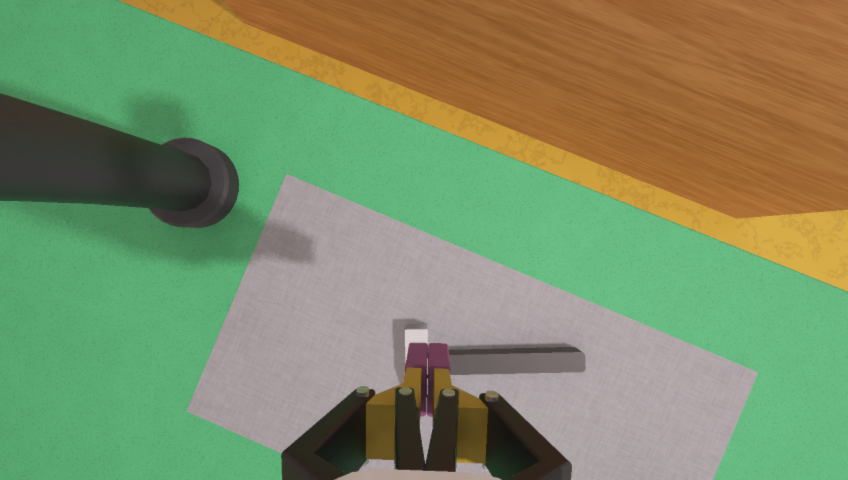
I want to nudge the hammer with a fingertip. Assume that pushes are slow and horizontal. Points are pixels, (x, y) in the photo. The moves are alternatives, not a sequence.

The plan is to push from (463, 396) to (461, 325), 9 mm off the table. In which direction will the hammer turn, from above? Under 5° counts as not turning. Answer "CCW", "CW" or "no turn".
CCW

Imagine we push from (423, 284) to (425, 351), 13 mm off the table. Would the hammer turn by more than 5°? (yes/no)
no

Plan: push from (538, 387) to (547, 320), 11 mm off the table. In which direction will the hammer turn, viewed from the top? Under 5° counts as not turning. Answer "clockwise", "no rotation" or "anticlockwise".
anticlockwise

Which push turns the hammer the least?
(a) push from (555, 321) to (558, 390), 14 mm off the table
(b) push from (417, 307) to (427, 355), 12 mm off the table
(b)
